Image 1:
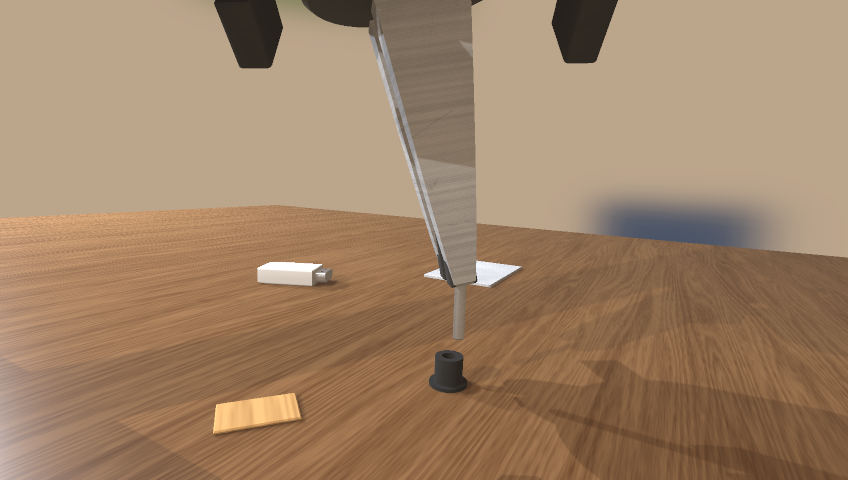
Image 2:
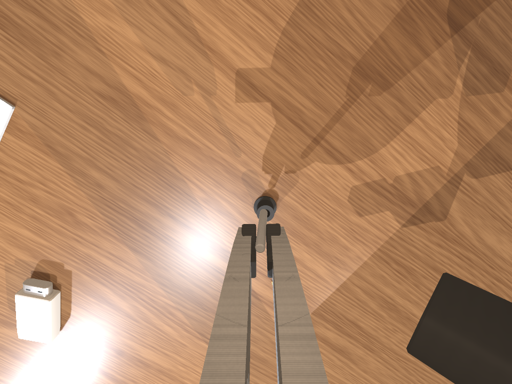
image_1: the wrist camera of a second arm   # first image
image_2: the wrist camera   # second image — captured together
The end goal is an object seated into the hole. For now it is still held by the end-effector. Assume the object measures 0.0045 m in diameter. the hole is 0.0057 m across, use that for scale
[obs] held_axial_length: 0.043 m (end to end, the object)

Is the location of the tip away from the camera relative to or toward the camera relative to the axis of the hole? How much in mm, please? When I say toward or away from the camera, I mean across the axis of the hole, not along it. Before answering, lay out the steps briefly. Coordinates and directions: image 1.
Image 1: tip at (458, 338), hole at (449, 355)
Image 2: tip at (263, 212), hole at (265, 213)
Let g be the gap along the axis, d the offset away from image 1's camera, and s the offset to the right in image 1
s ≈ 3.2 mm
In image 1 it looks 6.6 mm out along the axis: 0.92 g + 0.39 d = 6.6
In image 2 it looks -1.0 mm across the axis (right is positive): -0.96 d + 0.29 s = -1.0
Solving: g = 6.3 mm, d = 2.0 mm
Final answer: away, 2.0 mm
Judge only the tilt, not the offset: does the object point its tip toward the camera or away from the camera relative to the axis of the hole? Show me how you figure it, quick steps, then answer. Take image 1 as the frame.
If it were straight, the object would be seen about 69° from end-on
It's seen about 72° from end-on
Its rear end leans 72 - 69 = 3° away from the camera, so its tip points toward the camera
Final answer: toward
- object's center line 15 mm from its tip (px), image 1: (459, 301)
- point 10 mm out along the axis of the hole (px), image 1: (450, 331)
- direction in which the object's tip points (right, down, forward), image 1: [-0.03, 1.00, 0.09]
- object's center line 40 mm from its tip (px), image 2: (260, 246)
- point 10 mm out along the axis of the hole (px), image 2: (265, 220)
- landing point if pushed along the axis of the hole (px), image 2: (263, 208)
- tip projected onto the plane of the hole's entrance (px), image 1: (457, 354)
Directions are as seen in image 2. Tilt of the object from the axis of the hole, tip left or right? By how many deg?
right, 3°
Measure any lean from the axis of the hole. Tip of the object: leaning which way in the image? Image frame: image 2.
Right
